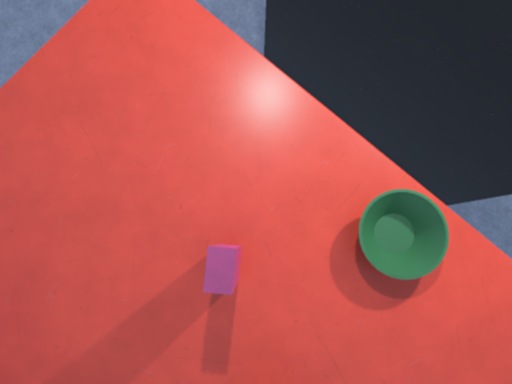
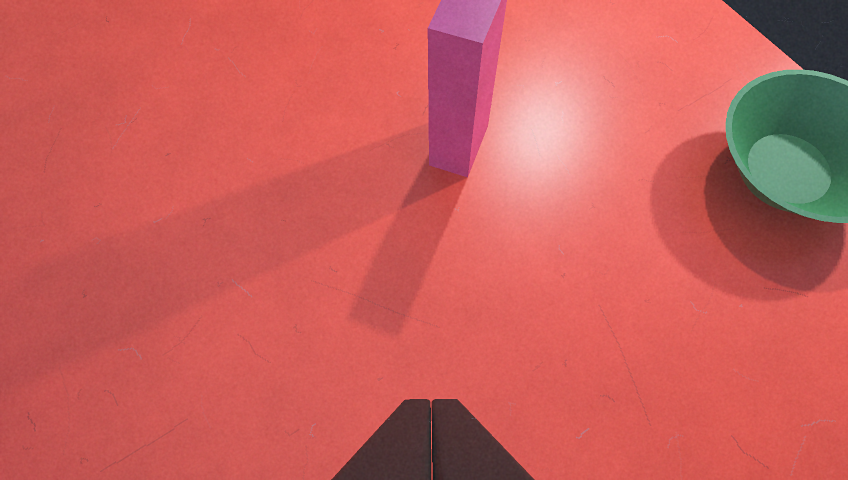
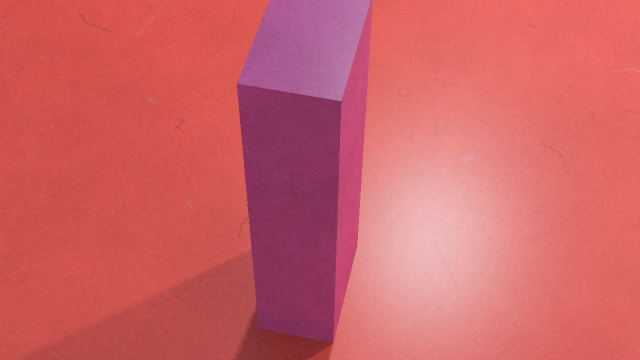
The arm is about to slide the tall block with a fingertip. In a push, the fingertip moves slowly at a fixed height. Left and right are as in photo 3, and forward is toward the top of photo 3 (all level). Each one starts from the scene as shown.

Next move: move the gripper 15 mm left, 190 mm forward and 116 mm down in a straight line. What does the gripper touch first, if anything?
The tall block

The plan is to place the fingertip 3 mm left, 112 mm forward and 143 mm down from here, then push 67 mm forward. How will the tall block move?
It slides, and turns counterclockwise by about 25° (seen from above).

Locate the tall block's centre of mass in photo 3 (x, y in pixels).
(308, 180)
